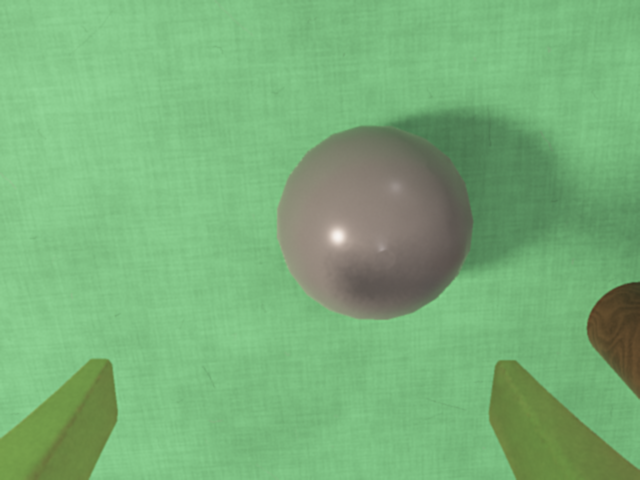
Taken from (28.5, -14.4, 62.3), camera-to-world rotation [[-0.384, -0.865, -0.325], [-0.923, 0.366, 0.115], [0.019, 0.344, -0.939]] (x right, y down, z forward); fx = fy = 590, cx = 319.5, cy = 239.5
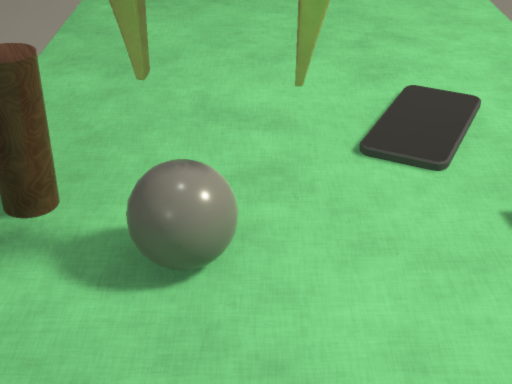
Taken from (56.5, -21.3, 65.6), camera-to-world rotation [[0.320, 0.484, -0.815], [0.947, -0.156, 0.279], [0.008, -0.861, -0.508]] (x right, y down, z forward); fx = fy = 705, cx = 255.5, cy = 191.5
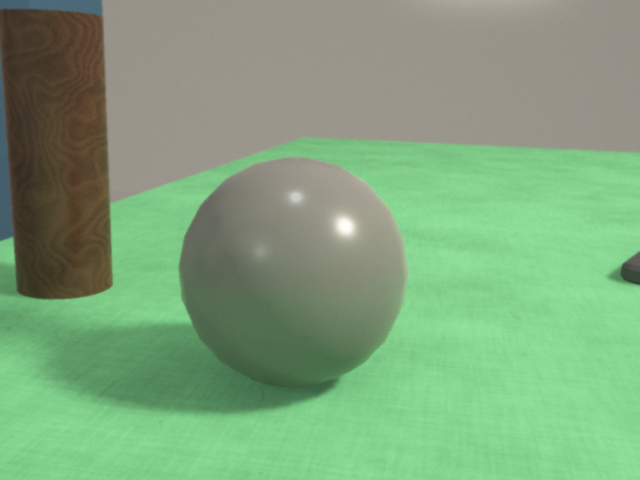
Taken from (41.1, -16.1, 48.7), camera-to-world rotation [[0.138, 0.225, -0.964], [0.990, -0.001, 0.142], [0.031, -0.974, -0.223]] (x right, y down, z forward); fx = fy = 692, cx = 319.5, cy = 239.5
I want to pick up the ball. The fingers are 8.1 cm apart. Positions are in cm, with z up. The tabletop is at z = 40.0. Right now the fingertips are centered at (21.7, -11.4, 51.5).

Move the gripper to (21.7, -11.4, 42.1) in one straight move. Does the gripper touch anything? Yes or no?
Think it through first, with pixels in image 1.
Path of the gripper's tip: (304, 389) to (306, 239)
Height above the table: 11.5 cm to 2.1 cm
After 5.5 cm, a finger hits the ball at (440, 266).
Answer: Yes

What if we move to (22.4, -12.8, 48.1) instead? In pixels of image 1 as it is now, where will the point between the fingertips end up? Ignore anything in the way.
(343, 274)

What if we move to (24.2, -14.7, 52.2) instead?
(413, 248)

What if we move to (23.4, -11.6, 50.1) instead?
(282, 294)

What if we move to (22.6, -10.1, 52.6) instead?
(224, 411)
